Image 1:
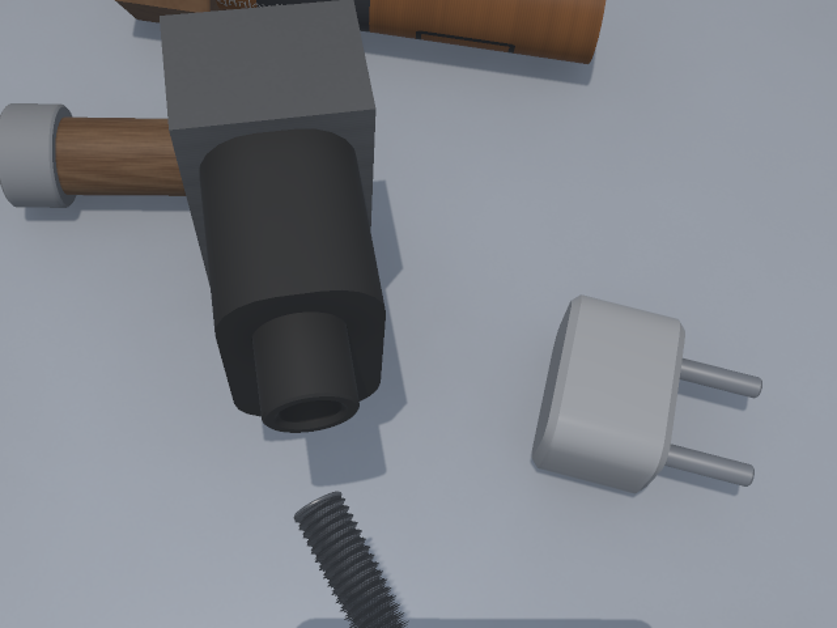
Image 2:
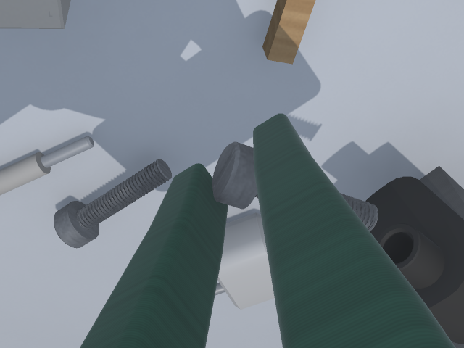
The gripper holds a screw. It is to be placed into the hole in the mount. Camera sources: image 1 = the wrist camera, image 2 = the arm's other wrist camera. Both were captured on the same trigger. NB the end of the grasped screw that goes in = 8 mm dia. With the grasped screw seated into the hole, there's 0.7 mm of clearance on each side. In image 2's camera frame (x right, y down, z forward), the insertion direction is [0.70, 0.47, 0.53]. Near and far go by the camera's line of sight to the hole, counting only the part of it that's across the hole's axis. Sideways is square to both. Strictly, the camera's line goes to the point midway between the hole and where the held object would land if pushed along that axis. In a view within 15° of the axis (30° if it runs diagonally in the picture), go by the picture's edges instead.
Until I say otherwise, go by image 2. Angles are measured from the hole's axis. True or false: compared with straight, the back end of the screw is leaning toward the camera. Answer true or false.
false

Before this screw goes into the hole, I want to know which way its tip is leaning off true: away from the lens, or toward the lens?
Toward the lens

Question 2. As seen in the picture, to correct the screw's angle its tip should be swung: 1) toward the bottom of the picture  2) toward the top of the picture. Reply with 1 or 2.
1

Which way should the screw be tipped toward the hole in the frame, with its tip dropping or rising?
dropping

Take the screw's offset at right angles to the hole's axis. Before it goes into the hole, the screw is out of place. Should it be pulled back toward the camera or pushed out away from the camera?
Pulled back

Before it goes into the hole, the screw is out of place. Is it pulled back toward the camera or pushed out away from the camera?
Pushed out

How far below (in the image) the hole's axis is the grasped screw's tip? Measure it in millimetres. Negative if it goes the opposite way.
-1.9

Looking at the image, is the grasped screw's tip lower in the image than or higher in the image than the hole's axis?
Higher
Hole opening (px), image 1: (311, 415)
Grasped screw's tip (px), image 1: (317, 504)
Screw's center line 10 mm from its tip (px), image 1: (349, 566)
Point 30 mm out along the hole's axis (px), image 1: (341, 623)
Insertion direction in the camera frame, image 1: [-0.18, -0.88, 0.44]
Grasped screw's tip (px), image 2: (369, 218)
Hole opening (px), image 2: (395, 246)
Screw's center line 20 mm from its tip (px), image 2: (305, 197)
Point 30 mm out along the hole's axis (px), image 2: (330, 198)
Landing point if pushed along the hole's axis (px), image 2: (395, 237)
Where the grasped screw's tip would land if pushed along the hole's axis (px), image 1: (305, 422)
